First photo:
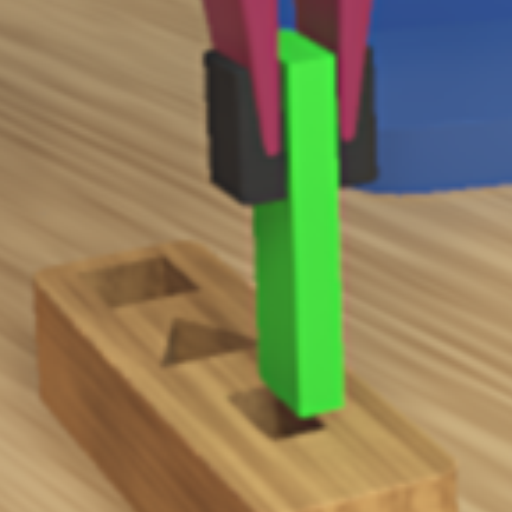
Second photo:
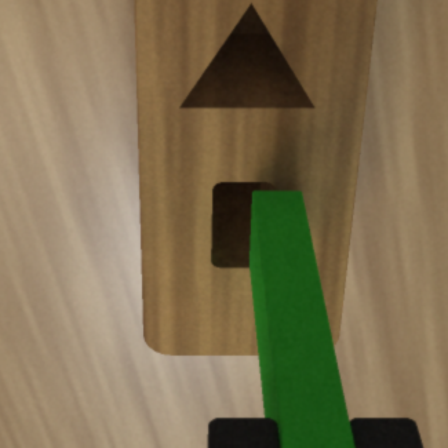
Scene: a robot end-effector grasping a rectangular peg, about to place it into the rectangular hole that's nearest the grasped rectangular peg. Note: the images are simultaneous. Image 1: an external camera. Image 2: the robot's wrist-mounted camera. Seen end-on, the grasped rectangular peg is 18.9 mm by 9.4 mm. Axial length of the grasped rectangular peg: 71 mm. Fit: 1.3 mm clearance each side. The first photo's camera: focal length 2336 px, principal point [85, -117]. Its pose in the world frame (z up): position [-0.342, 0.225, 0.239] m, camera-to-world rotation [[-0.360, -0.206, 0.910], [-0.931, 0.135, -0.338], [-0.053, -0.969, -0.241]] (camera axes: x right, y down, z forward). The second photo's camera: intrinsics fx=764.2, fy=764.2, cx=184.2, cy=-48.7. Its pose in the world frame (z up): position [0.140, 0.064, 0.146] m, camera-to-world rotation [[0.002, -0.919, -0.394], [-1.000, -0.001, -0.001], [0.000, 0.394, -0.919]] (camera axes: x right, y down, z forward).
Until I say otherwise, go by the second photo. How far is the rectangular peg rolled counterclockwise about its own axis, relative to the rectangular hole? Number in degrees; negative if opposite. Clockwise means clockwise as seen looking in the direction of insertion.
0

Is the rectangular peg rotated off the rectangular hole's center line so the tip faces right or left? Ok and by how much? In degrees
0°

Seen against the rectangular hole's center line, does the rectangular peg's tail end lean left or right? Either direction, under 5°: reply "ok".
ok

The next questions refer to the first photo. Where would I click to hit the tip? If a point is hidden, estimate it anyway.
[300, 392]

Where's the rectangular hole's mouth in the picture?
[275, 411]

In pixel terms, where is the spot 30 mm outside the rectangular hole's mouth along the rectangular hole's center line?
[269, 267]

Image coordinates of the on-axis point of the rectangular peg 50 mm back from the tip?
[292, 150]

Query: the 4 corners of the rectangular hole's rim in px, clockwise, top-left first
[223, 395], [279, 382], [329, 428], [271, 442]

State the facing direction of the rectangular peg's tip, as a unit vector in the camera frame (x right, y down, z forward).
[0.05, 0.97, 0.24]

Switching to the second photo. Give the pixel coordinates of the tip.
[275, 229]

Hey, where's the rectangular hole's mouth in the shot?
[242, 226]

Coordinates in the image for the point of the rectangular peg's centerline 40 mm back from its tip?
[305, 431]

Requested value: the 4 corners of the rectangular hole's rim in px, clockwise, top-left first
[212, 182], [275, 182], [270, 267], [210, 267]

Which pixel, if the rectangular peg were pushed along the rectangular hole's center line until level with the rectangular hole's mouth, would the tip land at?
[273, 221]

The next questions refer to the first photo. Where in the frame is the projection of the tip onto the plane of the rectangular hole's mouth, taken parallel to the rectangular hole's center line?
[301, 402]
